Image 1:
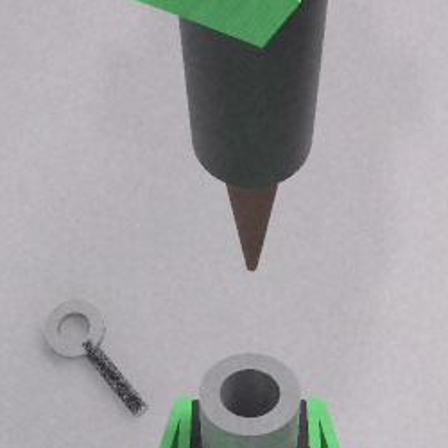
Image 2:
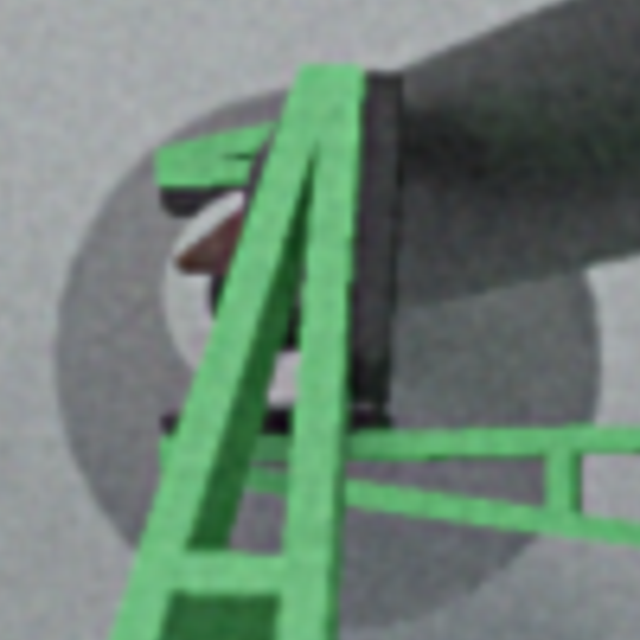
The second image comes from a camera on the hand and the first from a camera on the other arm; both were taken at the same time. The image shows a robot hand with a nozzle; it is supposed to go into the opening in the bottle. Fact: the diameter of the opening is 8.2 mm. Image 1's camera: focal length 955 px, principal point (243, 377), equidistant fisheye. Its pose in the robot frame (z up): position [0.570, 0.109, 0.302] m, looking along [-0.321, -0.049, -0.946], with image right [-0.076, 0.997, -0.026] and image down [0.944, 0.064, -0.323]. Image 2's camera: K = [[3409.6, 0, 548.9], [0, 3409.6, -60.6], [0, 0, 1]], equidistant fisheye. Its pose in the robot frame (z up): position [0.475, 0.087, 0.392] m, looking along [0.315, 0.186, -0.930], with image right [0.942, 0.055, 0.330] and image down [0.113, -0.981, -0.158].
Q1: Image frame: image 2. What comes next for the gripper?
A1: Tilt the nozzle's rear end 21 degrees left, pivoting on its leading end. Move the nozzle 3.5 mm right. Then slide it straight in.
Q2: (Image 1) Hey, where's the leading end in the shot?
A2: (251, 266)
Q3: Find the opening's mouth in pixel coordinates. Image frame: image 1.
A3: (249, 393)
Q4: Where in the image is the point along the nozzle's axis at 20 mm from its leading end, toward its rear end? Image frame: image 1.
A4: (252, 189)
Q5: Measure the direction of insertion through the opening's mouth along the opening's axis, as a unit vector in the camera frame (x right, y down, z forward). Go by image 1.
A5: [0.00, 0.61, 0.79]
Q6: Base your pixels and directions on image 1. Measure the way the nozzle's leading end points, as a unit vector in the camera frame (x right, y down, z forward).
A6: [0.01, 0.29, 0.96]
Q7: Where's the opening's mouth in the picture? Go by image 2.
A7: (270, 293)
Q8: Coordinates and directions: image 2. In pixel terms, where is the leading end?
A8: (185, 262)
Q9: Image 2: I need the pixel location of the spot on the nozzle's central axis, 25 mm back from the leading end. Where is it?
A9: (314, 220)
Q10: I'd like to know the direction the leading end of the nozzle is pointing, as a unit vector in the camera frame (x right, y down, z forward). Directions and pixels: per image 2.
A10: [-0.37, 0.18, 0.91]
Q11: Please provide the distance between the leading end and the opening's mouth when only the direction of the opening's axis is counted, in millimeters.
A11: 21.0
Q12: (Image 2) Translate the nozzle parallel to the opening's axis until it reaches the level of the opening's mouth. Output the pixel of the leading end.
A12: (217, 292)
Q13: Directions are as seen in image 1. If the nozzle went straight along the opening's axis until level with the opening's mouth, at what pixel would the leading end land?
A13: (250, 373)
